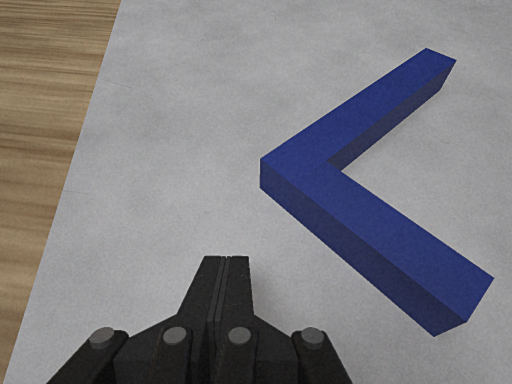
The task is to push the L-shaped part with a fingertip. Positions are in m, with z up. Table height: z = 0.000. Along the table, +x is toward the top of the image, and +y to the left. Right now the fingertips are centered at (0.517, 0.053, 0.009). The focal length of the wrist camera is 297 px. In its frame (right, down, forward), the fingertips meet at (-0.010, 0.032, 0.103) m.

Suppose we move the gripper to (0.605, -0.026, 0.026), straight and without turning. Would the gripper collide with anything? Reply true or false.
true

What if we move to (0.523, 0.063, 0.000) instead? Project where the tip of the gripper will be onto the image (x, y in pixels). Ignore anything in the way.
(202, 277)

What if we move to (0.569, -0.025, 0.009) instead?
(403, 172)

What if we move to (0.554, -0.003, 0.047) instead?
(396, 128)

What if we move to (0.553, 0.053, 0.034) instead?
(227, 159)

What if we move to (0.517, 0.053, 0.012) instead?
(226, 282)
